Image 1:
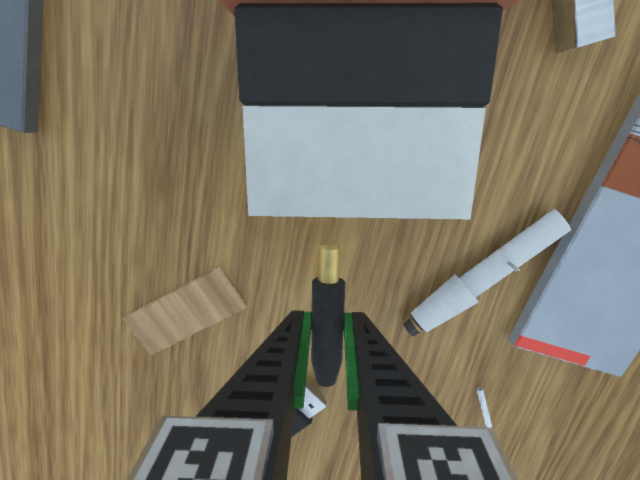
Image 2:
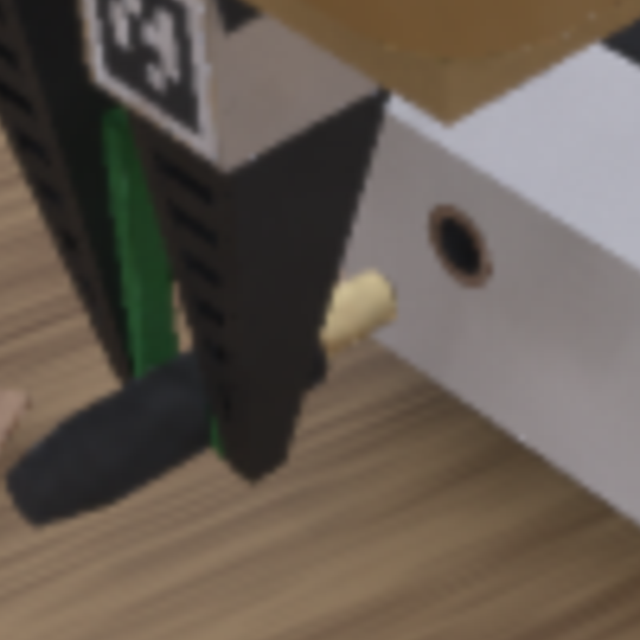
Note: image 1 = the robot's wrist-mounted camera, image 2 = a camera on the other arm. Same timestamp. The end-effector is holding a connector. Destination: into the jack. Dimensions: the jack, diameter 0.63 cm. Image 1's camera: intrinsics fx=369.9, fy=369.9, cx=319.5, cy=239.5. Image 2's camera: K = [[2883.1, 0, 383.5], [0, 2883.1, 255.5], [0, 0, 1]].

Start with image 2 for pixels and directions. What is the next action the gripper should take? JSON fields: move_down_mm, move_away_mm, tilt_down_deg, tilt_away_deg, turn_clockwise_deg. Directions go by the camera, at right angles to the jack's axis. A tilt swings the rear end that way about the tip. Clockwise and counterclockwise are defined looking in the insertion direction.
{"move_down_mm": -0.3, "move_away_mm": 0.0, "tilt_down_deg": 0, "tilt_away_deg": 0, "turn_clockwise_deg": 0}
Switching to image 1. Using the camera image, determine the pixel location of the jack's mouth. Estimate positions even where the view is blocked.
x=329, y=206
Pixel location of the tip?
x=329, y=243
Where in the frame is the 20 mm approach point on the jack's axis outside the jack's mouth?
x=328, y=279
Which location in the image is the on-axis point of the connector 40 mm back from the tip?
x=326, y=372
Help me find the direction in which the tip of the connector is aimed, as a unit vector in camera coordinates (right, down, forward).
[0.02, -0.95, -0.31]
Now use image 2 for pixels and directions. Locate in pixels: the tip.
x=384, y=292
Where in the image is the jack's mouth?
x=459, y=246
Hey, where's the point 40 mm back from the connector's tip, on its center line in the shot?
x=48, y=484
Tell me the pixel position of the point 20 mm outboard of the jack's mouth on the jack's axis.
x=304, y=336
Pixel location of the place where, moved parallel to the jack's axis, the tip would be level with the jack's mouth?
x=460, y=249
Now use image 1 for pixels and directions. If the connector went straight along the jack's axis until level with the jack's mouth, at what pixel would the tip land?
x=330, y=206
